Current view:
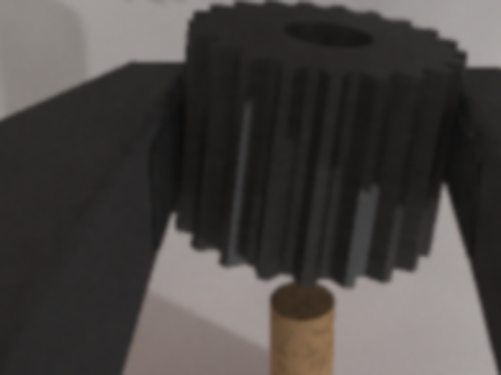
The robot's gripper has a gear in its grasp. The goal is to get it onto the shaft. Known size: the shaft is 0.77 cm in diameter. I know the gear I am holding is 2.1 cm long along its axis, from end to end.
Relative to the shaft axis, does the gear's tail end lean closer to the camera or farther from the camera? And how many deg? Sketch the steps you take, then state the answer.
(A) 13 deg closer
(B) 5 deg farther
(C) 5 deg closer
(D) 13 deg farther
Leading end at (302,220)
20 mm back along its center line: (326,46)
If it were straight, that would be at (304,51)
The difference has a component of 6.5 px farther from the camera
At about 3.49 px/mm, that's 6.5 / 3.49 = 1.9 mm
Its tail end leans asin(1.9 / 20) = 5° that way, so its leading end points closer to the camera
=> B

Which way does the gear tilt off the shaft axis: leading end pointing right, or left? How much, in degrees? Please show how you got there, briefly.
Leading end at (302,220)
20 mm back along its center line: (326,46)
If it were straight, that would be at (304,51)
The difference has a component of 22.1 px right
At about 9.76 px/mm, that's 22.1 / 9.76 = 2.3 mm
Its tail end leans asin(2.3 / 20) = 7° that way, so its leading end points left
=> Left, 7 deg
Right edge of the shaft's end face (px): (335,300)
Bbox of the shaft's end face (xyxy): [269, 280, 334, 320]
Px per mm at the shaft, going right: 8.5
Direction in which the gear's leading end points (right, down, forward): [-0.12, 0.94, 0.32]
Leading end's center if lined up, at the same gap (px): (303,212)
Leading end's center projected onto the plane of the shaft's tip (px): (301,308)
